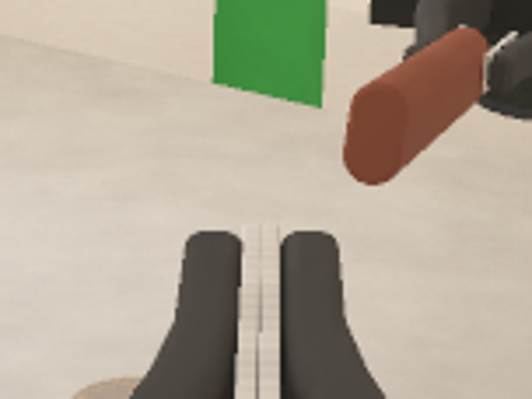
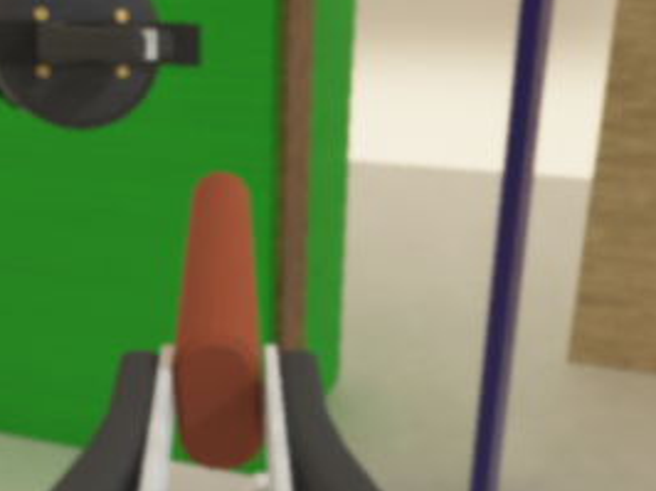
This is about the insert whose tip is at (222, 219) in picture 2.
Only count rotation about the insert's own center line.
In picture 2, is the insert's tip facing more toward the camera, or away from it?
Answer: away
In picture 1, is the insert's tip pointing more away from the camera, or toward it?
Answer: toward
